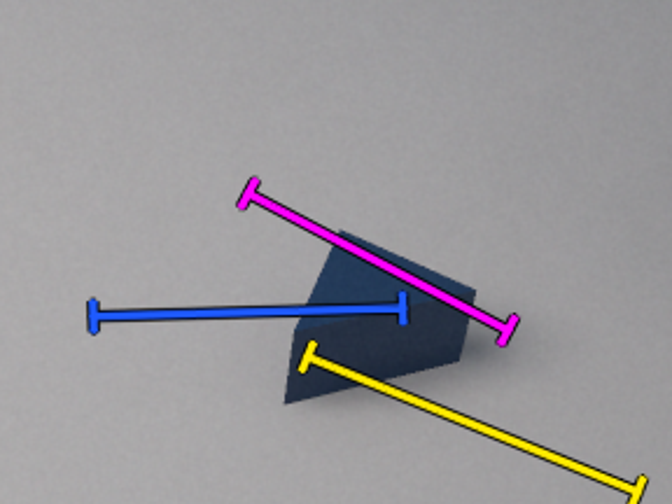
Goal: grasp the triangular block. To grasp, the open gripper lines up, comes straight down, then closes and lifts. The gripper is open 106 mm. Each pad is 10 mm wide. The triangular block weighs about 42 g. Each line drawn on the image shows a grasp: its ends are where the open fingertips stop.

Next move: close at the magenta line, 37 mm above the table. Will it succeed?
No
